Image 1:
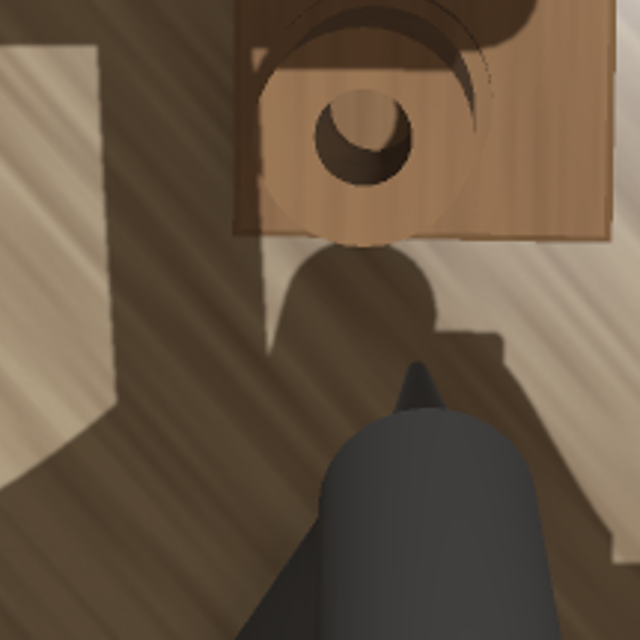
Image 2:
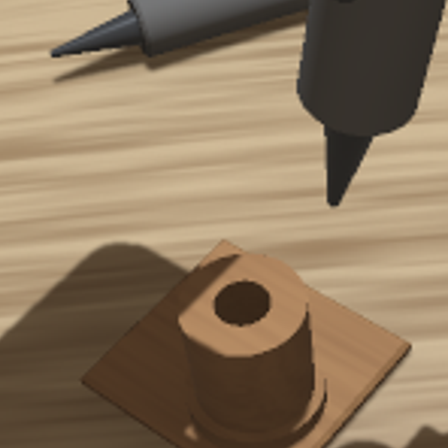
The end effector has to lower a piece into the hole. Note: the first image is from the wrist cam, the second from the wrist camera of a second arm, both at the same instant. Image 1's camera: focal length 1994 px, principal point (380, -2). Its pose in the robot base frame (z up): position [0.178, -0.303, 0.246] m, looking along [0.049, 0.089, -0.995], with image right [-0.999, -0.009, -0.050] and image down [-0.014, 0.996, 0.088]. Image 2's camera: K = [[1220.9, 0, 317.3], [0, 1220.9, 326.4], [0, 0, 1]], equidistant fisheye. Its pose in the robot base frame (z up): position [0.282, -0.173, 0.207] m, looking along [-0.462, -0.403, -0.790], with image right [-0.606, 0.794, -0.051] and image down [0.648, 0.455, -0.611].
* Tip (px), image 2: (333, 202)
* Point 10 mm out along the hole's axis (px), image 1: (357, 153)
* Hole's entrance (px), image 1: (363, 137)
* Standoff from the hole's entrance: 29 mm
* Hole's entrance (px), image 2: (242, 303)
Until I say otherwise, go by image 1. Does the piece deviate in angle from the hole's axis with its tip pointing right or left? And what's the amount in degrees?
4 deg left
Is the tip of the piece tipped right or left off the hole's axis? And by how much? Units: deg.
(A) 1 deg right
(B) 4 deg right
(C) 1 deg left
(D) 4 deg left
D
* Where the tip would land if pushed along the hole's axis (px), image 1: (426, 294)
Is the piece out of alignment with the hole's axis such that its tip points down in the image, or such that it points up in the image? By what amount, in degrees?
10 deg up
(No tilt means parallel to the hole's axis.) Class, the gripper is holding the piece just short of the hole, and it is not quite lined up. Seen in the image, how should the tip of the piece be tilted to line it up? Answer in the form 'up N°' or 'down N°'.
down 10°
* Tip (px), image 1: (417, 371)
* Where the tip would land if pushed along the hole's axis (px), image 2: (340, 320)
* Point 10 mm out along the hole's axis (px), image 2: (236, 265)
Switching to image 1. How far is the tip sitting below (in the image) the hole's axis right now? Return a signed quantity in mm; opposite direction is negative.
16
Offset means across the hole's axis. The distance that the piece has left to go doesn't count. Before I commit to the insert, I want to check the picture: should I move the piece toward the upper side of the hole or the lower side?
Move it toward the upper side in the picture.
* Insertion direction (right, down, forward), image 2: [0.05, 0.61, 0.79]
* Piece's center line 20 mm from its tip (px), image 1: (425, 482)
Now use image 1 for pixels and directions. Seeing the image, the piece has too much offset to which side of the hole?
The right
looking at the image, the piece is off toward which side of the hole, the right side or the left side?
the right side
